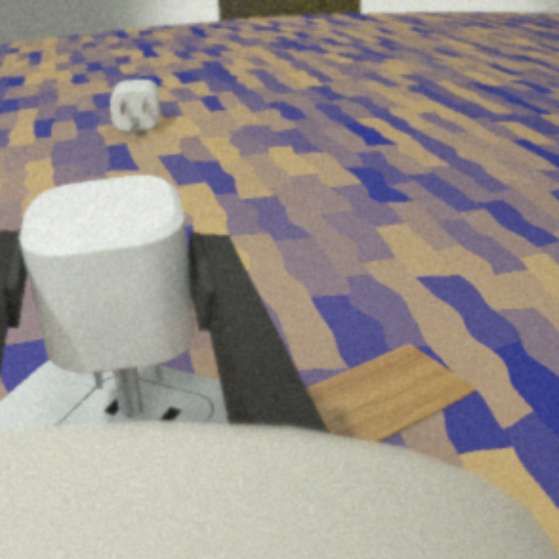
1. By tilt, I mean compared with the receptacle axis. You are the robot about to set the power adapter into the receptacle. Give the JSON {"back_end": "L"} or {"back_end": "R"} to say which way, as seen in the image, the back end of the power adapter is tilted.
{"back_end": "L"}

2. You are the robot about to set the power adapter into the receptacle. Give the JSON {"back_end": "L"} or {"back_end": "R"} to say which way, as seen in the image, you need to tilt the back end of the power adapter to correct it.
{"back_end": "R"}

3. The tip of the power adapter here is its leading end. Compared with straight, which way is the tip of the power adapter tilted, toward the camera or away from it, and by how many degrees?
Away from the camera, 3.8°

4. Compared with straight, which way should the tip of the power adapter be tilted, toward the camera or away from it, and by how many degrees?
Toward the camera, 3.8°

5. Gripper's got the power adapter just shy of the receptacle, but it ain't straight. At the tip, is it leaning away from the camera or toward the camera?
Away

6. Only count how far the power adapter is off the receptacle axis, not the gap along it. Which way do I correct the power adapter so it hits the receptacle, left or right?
left

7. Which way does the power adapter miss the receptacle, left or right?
right

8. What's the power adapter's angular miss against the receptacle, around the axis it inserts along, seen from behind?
32.8 degrees counterclockwise
